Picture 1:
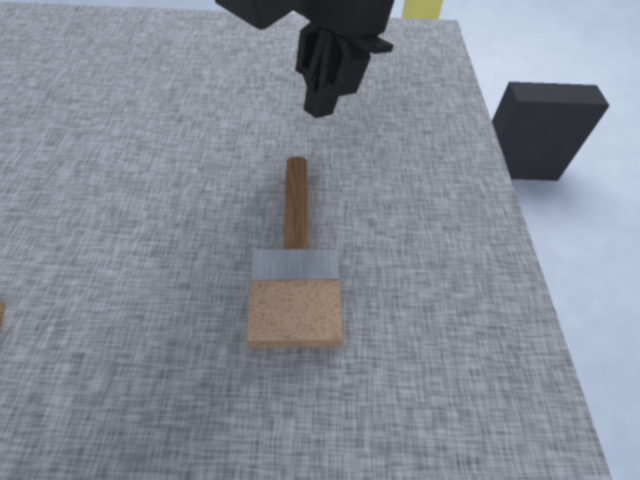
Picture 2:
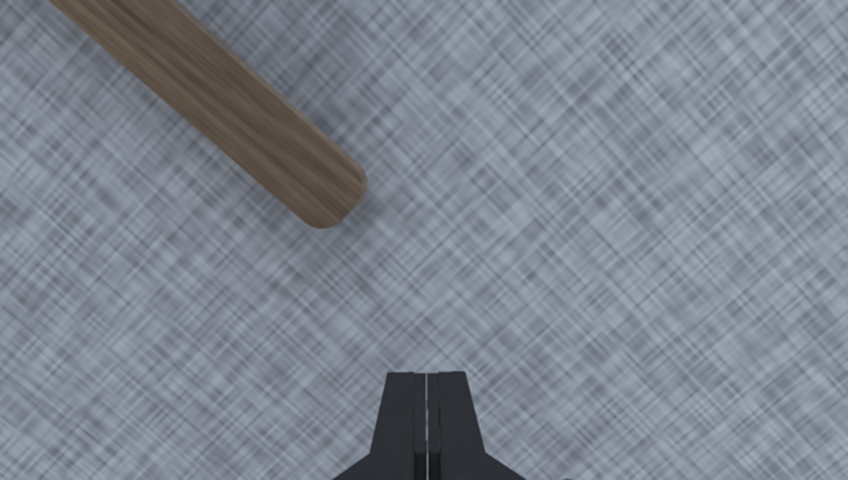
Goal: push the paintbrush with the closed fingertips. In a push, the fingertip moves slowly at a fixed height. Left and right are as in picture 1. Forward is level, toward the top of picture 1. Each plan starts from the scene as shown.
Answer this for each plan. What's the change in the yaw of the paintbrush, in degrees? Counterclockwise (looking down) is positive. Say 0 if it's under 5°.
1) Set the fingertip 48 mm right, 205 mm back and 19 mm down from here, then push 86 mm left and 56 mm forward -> -32
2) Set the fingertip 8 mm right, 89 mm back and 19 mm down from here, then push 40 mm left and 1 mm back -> 22
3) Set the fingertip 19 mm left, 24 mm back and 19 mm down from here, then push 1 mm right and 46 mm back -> 0
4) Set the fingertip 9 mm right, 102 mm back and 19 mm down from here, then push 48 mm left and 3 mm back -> 29
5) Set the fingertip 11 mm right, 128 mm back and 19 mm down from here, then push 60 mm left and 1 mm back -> 39
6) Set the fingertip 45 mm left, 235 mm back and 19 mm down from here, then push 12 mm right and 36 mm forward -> 0
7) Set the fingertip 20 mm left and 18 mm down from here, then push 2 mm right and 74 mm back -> 0
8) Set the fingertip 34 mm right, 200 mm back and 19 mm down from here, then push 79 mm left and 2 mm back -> -40
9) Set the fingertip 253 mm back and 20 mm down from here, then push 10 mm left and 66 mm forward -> 0
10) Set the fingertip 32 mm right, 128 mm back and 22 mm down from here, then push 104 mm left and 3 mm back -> 52
